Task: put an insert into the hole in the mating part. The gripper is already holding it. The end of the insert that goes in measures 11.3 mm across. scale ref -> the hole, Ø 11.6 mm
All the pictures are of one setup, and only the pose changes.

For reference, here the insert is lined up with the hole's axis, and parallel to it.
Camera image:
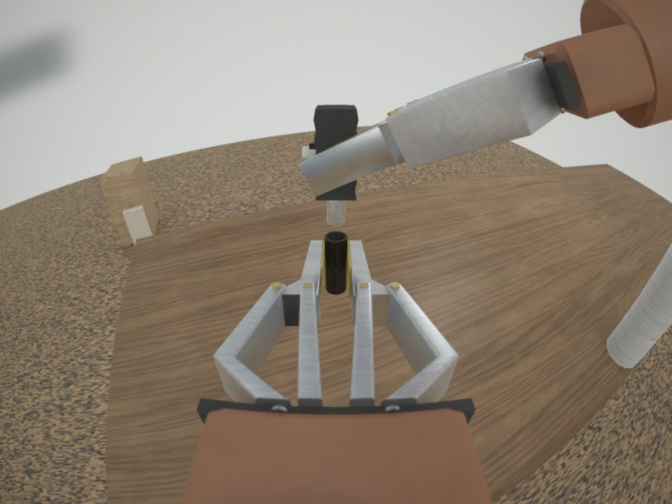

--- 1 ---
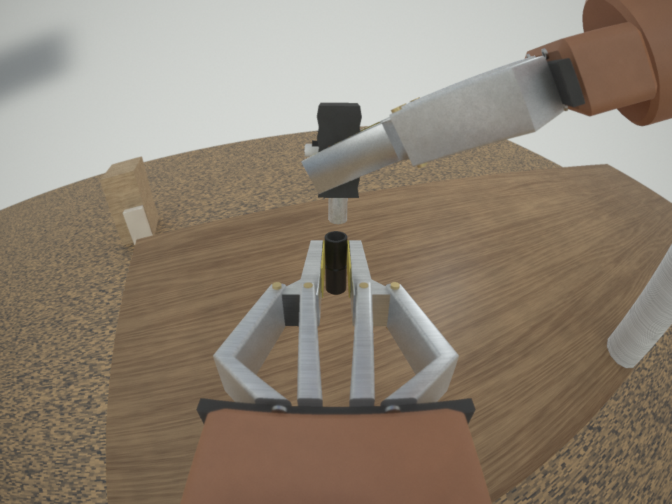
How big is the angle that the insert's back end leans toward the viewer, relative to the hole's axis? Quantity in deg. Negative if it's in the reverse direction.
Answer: -1

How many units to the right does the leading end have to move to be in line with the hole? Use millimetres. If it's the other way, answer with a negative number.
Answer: -1.2

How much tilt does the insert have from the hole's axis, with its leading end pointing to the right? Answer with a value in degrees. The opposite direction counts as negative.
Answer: 0

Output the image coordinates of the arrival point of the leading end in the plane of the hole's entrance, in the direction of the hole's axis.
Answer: (337, 236)

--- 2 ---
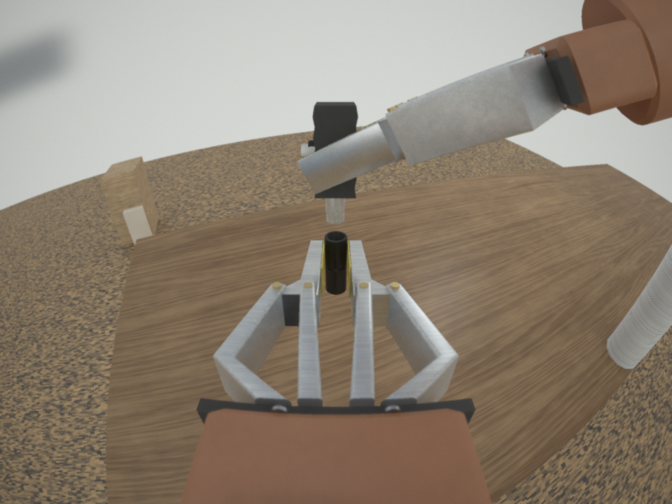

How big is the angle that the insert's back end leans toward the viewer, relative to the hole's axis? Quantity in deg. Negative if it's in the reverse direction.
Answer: 0

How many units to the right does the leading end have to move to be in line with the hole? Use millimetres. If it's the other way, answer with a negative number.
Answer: +0.3

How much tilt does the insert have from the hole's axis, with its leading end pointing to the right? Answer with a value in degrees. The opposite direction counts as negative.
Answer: 0

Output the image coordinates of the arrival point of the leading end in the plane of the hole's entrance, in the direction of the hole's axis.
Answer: (335, 237)

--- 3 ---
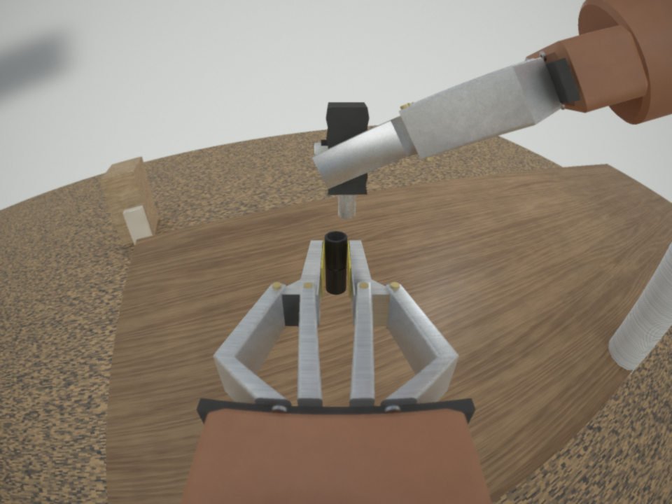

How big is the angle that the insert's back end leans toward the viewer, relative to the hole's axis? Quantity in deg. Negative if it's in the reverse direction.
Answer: +2

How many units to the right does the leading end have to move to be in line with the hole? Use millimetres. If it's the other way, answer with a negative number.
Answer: -6.8

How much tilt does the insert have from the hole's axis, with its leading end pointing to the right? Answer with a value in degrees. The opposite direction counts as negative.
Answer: +1

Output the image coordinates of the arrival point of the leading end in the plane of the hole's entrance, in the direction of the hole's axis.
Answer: (346, 229)

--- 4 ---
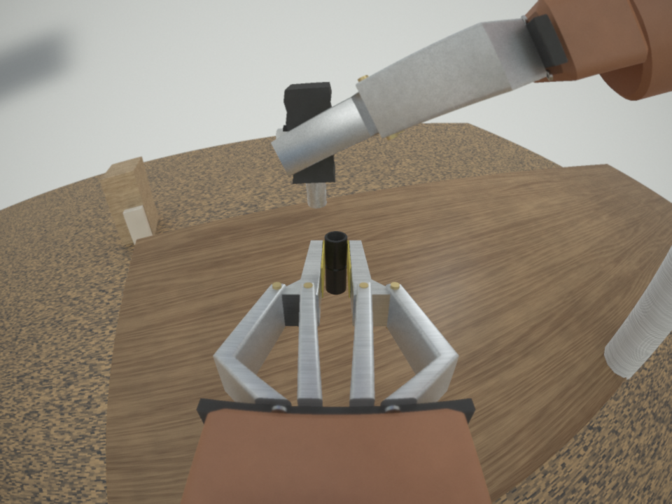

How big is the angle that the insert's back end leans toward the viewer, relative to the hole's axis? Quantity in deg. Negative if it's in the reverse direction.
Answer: +5

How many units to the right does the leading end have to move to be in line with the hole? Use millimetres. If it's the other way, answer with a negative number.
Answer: +11.1

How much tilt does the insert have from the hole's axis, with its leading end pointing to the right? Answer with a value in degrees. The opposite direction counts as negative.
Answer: +3

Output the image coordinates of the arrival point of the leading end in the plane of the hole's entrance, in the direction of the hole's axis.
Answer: (318, 237)

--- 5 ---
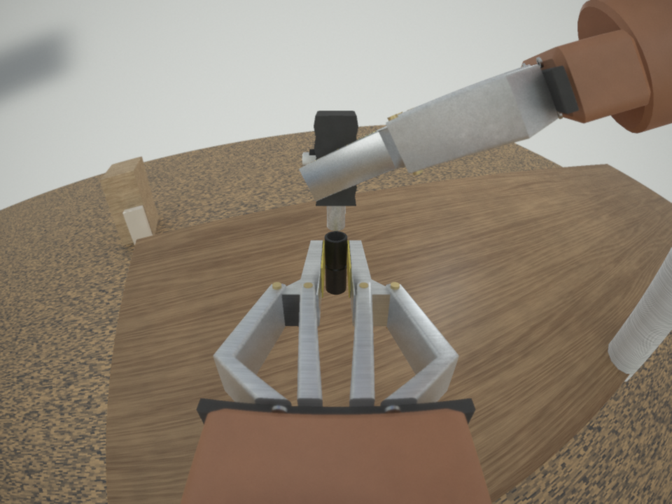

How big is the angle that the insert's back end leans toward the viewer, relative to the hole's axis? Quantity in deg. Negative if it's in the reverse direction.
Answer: 0

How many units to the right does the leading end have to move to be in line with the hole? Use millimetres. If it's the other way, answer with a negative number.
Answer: 0.0

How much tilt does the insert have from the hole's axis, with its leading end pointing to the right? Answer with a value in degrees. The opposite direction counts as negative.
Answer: 0

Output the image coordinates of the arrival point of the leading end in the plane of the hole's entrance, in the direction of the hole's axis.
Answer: (335, 236)

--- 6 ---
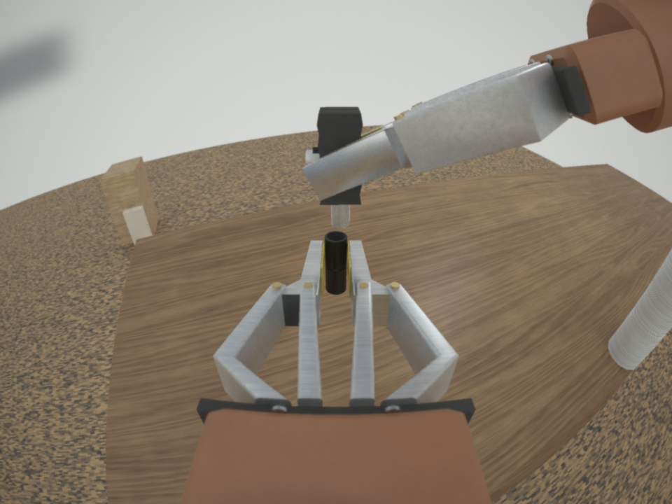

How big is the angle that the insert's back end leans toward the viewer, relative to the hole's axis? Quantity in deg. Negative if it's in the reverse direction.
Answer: +3

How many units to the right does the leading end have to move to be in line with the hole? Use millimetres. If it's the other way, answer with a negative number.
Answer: -2.9

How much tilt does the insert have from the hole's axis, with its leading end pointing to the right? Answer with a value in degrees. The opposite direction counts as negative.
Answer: +1

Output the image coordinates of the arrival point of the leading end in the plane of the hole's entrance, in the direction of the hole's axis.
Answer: (340, 237)

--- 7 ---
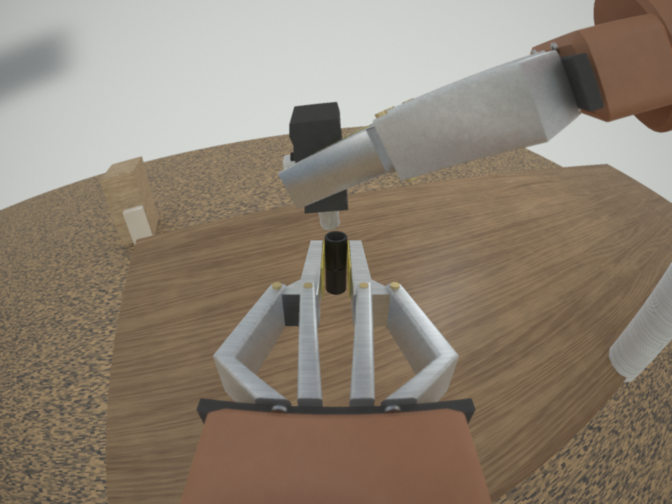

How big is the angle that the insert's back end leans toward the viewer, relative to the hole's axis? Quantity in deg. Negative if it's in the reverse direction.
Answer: +15

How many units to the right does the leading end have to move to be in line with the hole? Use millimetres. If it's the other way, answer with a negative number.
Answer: +3.4

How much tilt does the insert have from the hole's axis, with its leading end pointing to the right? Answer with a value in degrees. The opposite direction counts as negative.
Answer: +5

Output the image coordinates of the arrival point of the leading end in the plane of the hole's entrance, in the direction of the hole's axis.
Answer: (330, 243)
